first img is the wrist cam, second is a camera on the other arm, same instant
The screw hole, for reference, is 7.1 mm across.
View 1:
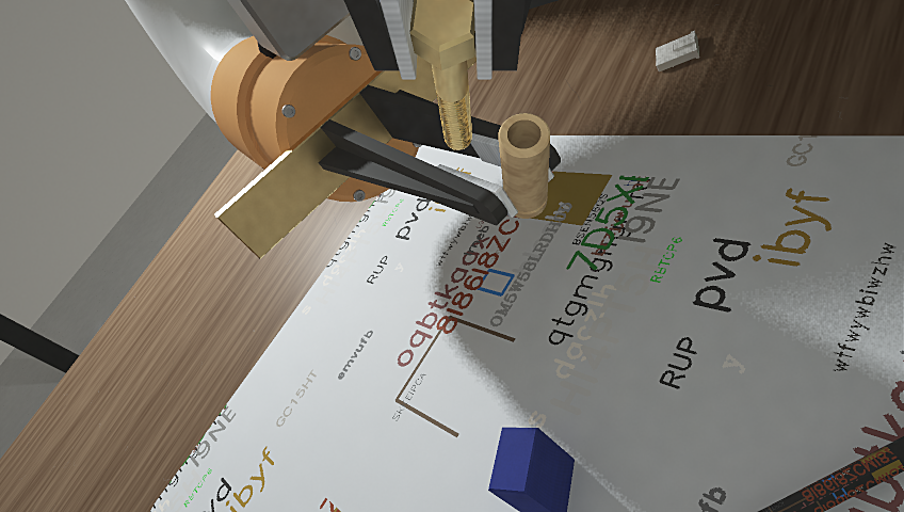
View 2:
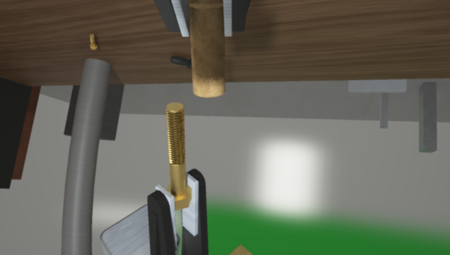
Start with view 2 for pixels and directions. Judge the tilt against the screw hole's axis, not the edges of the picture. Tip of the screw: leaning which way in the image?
Right
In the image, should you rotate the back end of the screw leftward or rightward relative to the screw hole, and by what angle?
Rightward, 2.3°
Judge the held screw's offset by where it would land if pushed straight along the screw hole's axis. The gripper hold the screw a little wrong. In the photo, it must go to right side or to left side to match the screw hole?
Right side
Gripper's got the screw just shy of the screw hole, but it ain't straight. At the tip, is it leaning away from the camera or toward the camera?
Toward
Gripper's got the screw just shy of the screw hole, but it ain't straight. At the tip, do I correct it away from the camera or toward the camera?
Away
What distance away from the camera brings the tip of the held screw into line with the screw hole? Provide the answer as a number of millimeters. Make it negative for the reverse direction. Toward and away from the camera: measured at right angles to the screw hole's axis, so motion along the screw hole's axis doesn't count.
8
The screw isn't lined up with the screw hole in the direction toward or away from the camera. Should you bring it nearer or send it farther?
Farther
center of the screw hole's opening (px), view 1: [524, 134]
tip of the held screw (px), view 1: [458, 137]
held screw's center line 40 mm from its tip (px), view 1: [444, 28]
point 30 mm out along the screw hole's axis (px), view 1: [521, 36]
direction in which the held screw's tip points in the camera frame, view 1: [0.07, 0.22, 0.97]
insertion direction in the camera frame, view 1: [0.13, 0.36, 0.92]
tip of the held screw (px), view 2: [174, 106]
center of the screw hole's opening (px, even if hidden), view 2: [209, 92]
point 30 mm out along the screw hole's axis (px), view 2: [211, 167]
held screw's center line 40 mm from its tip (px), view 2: [178, 195]
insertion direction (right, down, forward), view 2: [-0.01, -0.91, -0.41]
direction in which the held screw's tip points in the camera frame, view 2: [0.05, -0.84, -0.55]
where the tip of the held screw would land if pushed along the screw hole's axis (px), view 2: [174, 101]
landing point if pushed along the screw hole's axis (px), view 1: [459, 142]
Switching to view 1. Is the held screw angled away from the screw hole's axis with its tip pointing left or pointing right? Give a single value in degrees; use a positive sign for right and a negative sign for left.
-2.9
